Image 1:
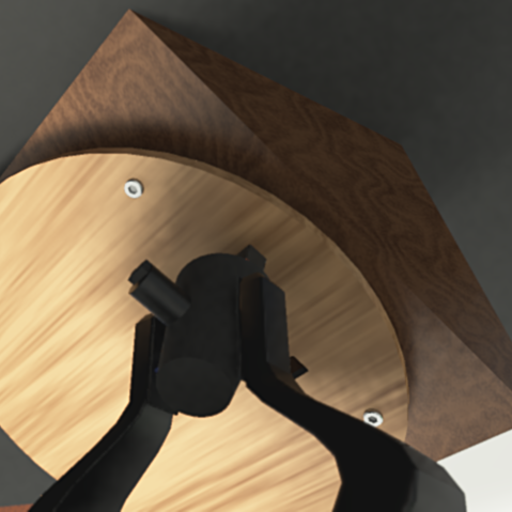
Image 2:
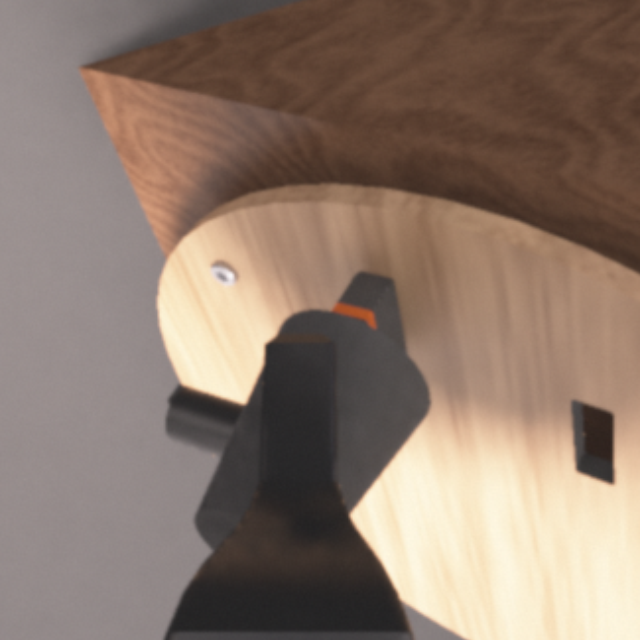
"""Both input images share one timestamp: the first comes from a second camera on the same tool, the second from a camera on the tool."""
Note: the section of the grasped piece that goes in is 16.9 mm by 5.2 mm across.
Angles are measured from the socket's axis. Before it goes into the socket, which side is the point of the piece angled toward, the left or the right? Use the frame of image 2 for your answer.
It's angled toward the left.
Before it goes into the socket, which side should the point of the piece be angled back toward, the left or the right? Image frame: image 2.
It should be angled back toward the right.
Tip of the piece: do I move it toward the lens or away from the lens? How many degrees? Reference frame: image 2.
Toward the lens, 5.1°
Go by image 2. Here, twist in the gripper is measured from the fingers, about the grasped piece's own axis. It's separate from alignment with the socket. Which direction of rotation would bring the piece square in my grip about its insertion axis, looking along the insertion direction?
Clockwise
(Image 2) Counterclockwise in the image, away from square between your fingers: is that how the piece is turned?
Yes
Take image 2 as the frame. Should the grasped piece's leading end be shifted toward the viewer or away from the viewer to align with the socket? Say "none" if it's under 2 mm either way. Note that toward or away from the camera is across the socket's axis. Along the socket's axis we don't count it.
Away
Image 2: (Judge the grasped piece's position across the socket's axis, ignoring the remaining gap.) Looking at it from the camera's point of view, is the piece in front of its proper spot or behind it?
front
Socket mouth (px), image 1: (276, 378)
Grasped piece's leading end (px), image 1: (233, 271)
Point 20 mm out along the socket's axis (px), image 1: (254, 442)
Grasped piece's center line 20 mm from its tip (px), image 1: (214, 328)
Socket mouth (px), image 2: (593, 444)
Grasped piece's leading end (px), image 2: (384, 317)
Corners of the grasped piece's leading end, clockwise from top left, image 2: (359, 270), (394, 278), (409, 362), (376, 353)
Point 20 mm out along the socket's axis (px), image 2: (531, 576)
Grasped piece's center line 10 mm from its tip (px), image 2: (351, 373)
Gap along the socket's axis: 1.3 mm
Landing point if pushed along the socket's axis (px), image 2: (389, 310)
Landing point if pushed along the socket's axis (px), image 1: (234, 268)
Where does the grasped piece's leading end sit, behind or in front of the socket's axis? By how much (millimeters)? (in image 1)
25.3 mm in front
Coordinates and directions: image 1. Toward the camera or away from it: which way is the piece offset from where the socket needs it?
Toward
